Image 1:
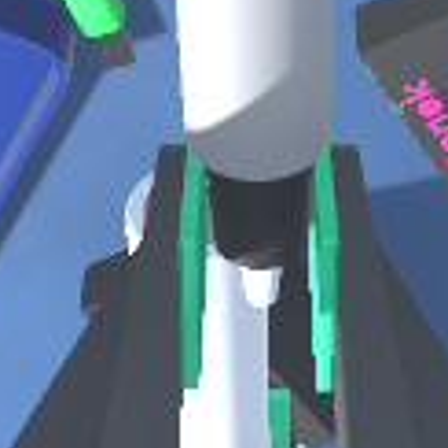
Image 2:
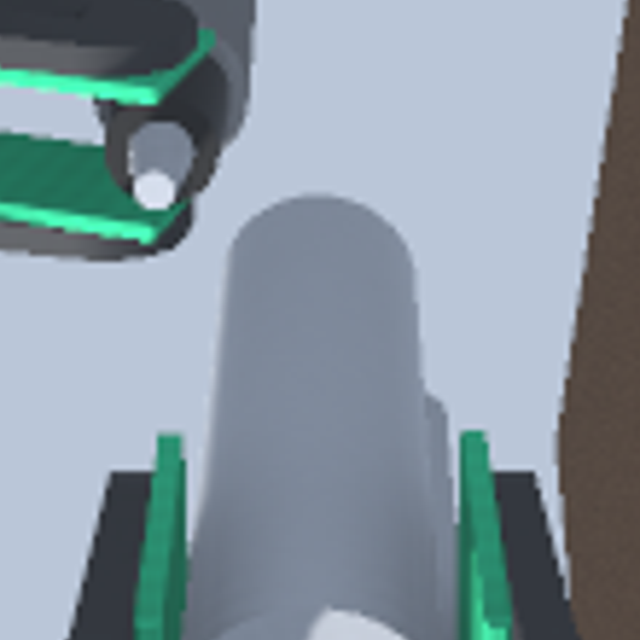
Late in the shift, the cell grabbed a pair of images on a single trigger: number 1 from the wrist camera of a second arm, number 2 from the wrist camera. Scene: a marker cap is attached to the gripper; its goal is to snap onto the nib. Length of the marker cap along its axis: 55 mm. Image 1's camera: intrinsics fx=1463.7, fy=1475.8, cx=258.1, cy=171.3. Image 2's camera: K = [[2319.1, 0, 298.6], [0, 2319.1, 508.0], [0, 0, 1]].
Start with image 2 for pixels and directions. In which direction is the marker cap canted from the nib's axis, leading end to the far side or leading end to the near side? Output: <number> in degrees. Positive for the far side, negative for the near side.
0
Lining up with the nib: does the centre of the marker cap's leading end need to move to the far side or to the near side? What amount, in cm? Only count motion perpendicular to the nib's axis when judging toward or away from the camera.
near side, 0.6 cm
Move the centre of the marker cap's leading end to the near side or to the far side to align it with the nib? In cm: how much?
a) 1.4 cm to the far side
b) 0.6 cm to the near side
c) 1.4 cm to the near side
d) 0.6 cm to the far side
b
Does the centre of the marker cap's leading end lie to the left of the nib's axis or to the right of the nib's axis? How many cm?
right, 1.2 cm
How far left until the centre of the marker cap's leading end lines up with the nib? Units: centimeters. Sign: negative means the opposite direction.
1.2
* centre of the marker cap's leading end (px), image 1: [195, 207]
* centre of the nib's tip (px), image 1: [261, 294]
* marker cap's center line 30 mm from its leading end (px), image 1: [206, 395]
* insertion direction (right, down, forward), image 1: [-0.02, -0.72, -0.69]
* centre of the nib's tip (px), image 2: [154, 191]
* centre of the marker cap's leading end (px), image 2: [318, 285]
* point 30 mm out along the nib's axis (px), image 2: [123, 376]
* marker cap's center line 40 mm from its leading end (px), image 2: [313, 570]
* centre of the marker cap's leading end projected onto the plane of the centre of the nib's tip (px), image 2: [318, 284]
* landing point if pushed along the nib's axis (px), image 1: [195, 205]
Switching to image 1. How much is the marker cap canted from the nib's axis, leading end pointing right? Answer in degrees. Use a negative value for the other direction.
0
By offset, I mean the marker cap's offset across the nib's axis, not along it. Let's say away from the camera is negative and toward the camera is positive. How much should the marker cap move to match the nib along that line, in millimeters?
+12 mm
